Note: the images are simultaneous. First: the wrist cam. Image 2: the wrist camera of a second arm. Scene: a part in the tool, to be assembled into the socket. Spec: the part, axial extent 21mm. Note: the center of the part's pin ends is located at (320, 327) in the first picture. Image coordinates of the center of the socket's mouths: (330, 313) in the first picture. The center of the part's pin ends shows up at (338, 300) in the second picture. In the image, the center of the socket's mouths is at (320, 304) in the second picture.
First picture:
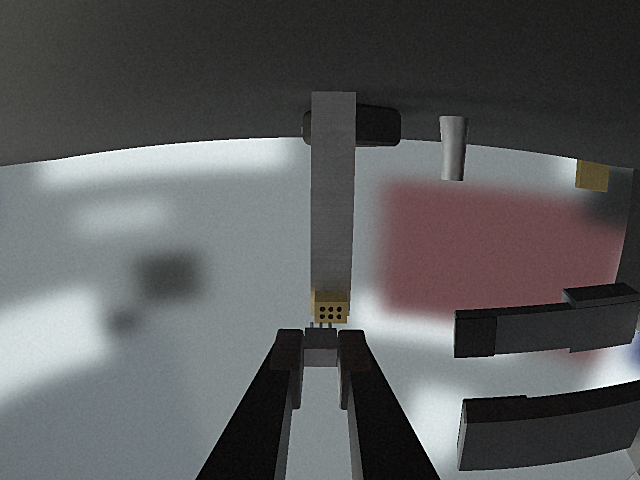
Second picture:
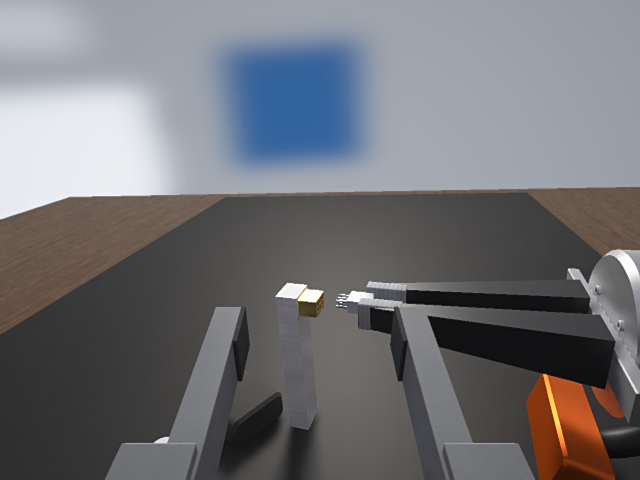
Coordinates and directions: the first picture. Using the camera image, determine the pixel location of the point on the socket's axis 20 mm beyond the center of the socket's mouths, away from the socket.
(332, 338)
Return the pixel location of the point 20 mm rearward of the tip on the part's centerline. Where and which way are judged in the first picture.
(320, 356)
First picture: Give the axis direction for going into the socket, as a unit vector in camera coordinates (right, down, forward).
[0.01, -0.26, 0.97]
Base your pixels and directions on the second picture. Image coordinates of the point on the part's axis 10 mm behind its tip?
(354, 302)
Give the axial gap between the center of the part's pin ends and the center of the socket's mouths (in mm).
10 mm
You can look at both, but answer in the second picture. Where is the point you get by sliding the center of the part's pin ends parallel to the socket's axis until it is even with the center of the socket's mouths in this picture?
(322, 299)
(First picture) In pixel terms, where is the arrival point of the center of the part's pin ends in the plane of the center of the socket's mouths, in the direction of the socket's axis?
(320, 315)
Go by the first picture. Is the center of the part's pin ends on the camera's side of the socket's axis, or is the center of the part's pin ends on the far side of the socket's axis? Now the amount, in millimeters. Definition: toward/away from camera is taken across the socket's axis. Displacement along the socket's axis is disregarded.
far side, 1 mm
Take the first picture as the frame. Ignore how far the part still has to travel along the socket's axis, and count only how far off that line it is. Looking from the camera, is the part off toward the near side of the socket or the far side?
Far side
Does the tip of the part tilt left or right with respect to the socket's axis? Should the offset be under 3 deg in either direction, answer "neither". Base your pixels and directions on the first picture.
neither
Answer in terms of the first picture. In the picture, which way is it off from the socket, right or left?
left
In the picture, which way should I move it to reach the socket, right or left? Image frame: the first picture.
right
